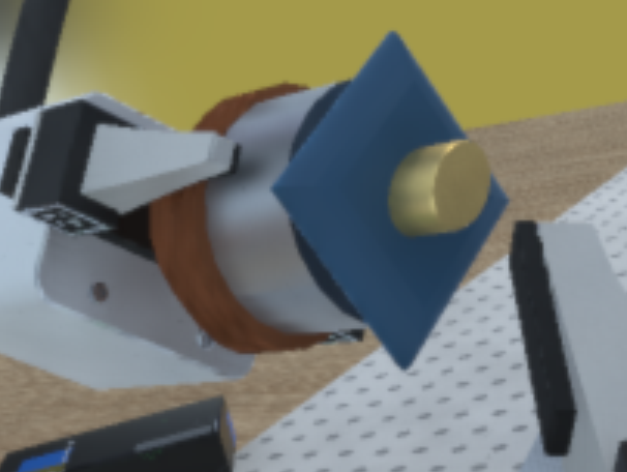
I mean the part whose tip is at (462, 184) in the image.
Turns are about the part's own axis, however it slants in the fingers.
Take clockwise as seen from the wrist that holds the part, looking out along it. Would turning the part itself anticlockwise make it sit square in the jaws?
No
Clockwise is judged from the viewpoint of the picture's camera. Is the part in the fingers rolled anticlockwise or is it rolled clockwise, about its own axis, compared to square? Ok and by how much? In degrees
28 degrees clockwise
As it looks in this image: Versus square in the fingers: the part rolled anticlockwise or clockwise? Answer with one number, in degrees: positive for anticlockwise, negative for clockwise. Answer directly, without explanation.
-28
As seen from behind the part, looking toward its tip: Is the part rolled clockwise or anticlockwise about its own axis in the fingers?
Anticlockwise
